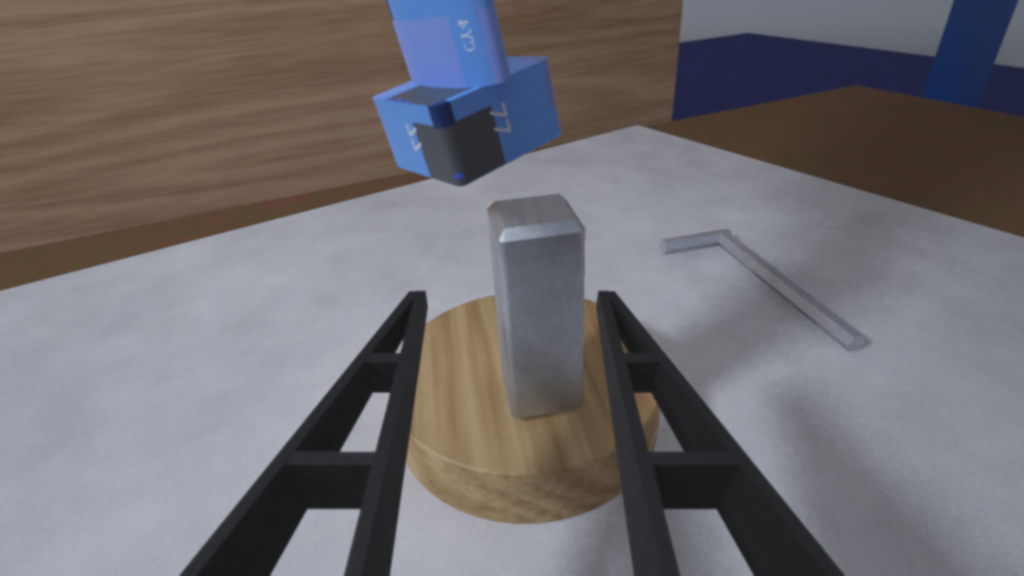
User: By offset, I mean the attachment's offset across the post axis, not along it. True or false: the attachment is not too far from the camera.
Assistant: True
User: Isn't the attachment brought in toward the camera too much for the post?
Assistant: Yes
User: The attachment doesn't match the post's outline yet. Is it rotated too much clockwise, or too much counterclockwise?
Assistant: It's rotated too much counterclockwise.
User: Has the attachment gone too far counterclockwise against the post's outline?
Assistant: Yes
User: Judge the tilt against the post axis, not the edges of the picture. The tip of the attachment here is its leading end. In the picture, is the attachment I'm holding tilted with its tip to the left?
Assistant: No
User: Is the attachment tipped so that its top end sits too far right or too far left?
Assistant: left
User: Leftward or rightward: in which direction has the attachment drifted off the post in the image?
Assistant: Leftward
